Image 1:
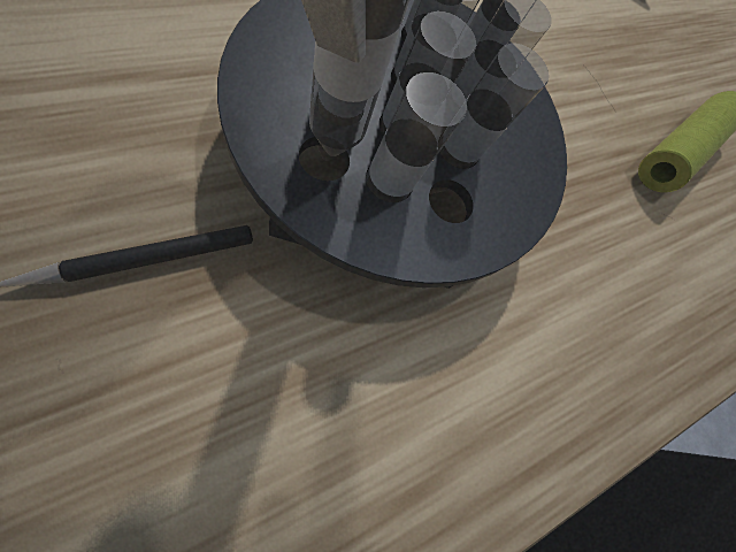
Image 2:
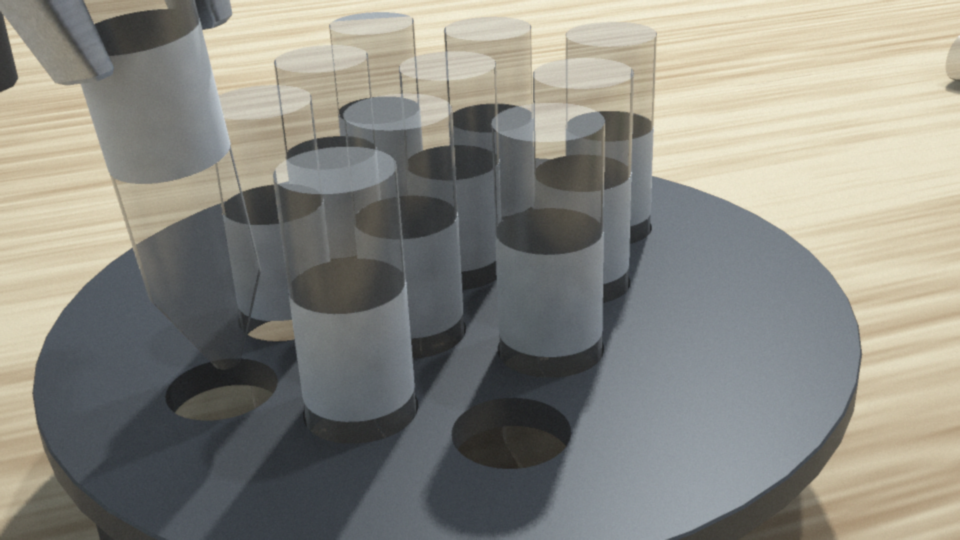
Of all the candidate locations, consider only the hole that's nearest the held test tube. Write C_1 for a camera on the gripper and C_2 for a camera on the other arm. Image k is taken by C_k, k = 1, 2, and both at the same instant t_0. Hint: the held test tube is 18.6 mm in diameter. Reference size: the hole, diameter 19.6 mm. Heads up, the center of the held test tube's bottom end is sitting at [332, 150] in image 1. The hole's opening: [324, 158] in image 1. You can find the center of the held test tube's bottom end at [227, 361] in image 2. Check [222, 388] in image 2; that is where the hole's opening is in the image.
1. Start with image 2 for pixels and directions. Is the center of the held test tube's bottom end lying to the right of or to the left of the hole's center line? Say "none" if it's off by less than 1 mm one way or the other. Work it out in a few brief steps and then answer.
Leading end at [227, 361], hole at [222, 388]
Gap along the axis ≈ 6.1 mm
Pushed straight in, it lands at [232, 390]
Its miss has a component of 10.0 px right
Scale that way ≈ 5.86 px/mm
Offset = 10.0 / 5.86 = 1.7 mm
=> right
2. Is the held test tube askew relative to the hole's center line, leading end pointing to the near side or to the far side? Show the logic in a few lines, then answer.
If it were straight, the held test tube would be seen about 59° from end-on
It's seen about 56° from end-on
Its upper end leans 59 - 56 = 3° to the near side, so its leading end points to the far side
=> far side
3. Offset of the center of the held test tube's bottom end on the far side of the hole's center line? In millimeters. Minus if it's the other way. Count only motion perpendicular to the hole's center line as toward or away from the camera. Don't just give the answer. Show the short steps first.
Image 2: leading end at [227, 361], hole at [222, 388]
Image 1: leading end at [332, 150], hole at [324, 158]
Let g be the gap along the axis, d the offset away from image 2's camera, and s the offset to the right in image 2
s ≈ 1.7 mm
In image 2 it looks 4.4 mm out along the axis: 0.85 g + 0.53 d = 4.4
In image 1 it looks 2.2 mm across the axis (right is positive): -0.53 d + 0.85 s = 2.2
Solving: g = 6.1 mm, d = -1.4 mm
=> -1.4
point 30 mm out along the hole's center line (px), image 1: [339, 100]
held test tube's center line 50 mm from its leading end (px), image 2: [152, 93]
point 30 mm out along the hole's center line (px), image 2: [195, 234]
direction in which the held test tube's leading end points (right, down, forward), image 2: [0.10, 0.84, 0.53]
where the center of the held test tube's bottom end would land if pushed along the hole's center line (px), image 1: [330, 160]
